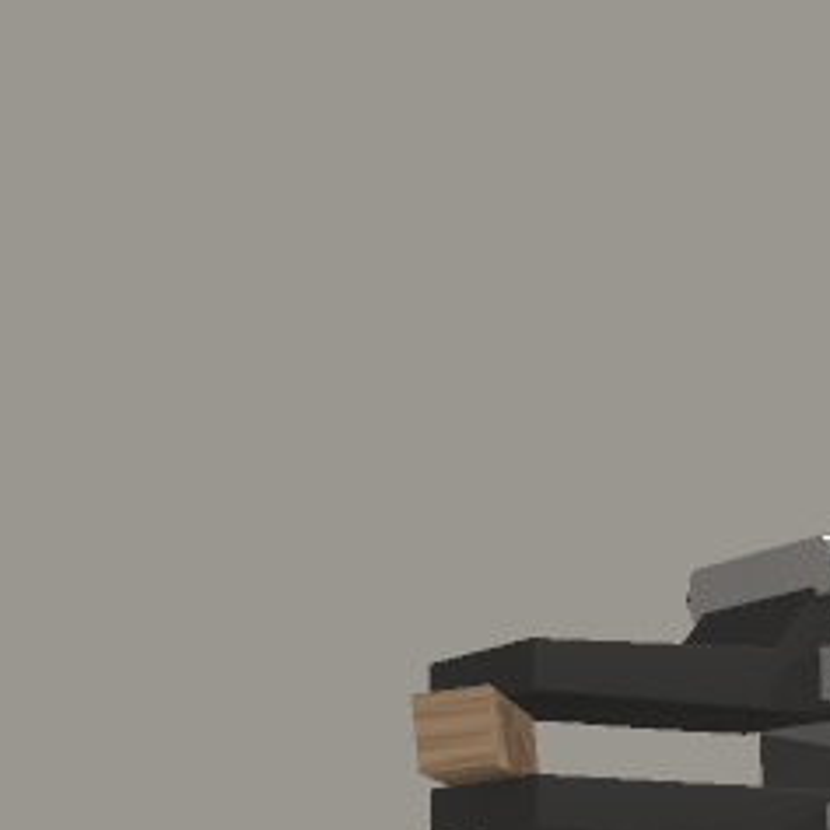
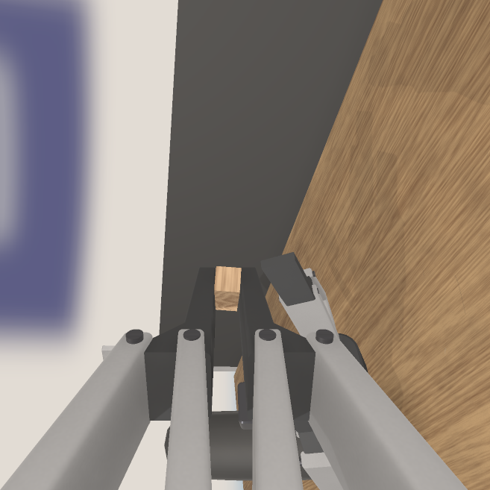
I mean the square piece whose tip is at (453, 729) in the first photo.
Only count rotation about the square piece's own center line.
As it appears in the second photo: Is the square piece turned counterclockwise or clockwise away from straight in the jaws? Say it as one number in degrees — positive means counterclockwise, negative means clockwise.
-4
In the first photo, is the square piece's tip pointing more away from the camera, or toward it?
Toward
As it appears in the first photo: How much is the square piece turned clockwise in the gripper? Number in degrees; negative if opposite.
-4
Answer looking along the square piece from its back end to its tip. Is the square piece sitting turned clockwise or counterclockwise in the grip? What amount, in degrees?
Clockwise, 4°
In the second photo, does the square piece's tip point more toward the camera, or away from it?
Away
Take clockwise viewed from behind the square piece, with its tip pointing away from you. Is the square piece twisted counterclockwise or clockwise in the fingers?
Clockwise
